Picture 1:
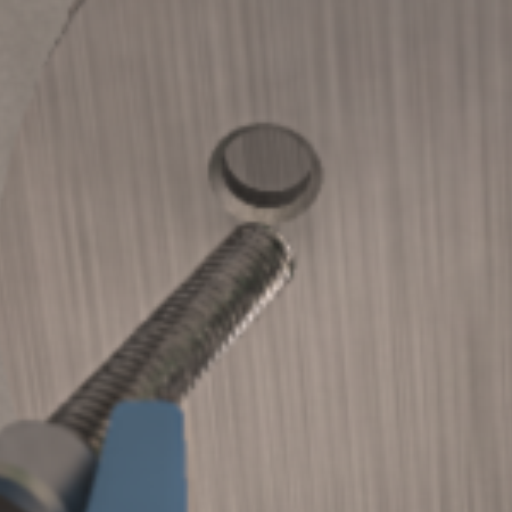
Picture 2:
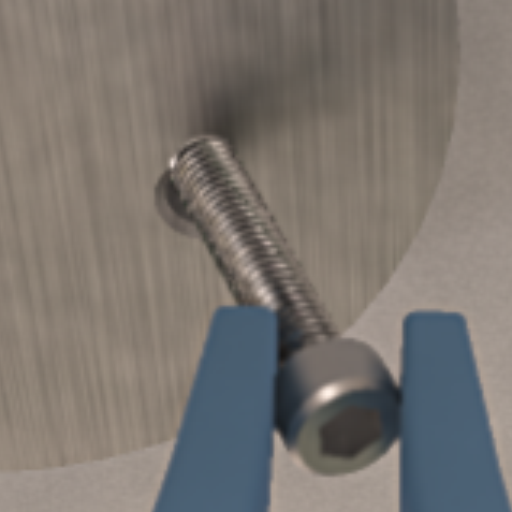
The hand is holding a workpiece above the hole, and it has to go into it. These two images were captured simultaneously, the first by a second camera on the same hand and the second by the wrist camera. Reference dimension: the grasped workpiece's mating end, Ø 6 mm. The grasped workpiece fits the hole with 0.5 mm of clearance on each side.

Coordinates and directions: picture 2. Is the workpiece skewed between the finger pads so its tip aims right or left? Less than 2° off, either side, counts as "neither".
Left

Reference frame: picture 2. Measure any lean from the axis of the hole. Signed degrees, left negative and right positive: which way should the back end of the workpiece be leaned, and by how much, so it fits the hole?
-21°

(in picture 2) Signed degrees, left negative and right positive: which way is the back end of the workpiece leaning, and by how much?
+21°

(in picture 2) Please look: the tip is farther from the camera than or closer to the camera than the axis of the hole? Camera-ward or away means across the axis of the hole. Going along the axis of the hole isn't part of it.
Closer

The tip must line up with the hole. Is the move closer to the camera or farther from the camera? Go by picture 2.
Farther

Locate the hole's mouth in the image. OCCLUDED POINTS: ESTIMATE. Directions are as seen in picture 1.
(265, 174)

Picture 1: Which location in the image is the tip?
(262, 254)

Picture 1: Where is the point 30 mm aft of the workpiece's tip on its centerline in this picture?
(55, 476)

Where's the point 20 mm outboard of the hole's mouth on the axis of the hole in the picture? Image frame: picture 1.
(240, 313)

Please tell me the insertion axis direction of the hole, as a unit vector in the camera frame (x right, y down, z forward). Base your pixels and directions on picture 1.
[0.00, -0.40, 0.91]

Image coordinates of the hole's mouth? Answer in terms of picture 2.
(204, 199)

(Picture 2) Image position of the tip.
(202, 162)

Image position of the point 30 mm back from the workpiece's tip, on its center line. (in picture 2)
(322, 382)

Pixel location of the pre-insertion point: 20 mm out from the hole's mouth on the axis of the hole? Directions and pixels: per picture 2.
(186, 348)

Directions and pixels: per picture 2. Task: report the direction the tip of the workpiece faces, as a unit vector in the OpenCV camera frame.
[-0.37, -0.61, 0.70]

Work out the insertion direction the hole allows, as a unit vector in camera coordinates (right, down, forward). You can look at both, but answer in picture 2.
[-0.01, -0.66, 0.75]

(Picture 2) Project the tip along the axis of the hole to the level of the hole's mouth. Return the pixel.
(204, 146)

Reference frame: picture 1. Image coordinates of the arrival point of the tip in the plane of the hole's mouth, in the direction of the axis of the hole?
(265, 239)
